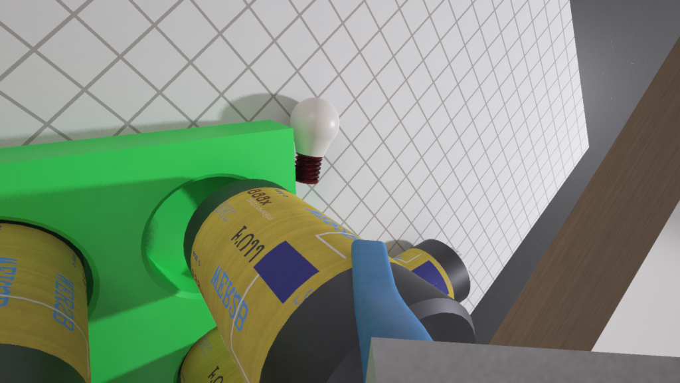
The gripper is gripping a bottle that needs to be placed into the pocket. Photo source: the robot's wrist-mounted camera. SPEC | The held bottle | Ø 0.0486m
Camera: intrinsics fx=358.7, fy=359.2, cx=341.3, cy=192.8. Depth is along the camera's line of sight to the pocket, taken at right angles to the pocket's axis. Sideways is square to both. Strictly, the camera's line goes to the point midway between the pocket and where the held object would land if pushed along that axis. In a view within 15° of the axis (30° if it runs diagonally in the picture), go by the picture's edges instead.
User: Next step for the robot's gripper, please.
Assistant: Move the bottle 9 mm left. Then guide it straight in.
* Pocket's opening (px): (217, 238)
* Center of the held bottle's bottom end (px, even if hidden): (246, 235)
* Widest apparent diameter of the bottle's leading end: 115 px
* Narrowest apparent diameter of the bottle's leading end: 95 px
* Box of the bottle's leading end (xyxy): [188, 182, 295, 285]
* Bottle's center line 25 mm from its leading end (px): (271, 263)
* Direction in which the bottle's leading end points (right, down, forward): [-0.56, -0.30, 0.78]
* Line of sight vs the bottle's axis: 31°
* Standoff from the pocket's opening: 12 mm
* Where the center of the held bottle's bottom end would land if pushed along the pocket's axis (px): (236, 224)
